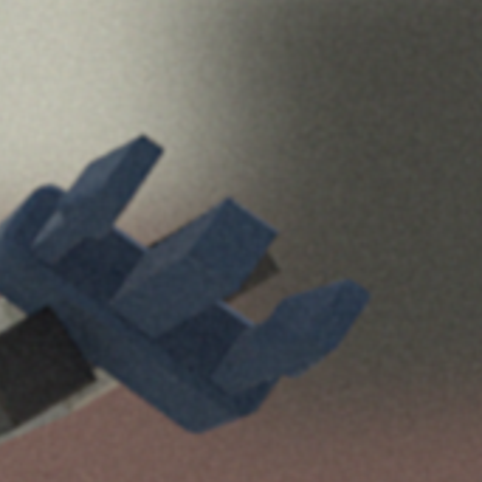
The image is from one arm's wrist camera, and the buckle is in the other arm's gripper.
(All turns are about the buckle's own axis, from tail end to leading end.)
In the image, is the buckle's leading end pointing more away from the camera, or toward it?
toward
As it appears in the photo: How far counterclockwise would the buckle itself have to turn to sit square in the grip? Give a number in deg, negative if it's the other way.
-22
